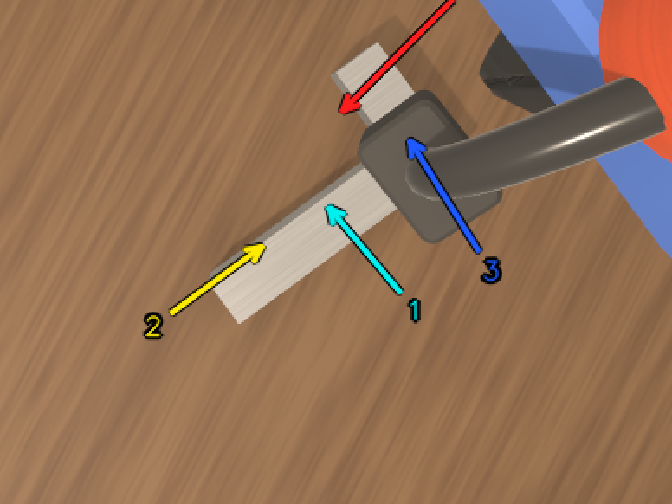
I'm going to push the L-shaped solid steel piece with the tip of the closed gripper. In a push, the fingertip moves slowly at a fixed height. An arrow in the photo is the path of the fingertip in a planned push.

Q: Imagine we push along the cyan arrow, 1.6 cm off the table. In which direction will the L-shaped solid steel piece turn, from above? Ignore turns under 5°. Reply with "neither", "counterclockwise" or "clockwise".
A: clockwise
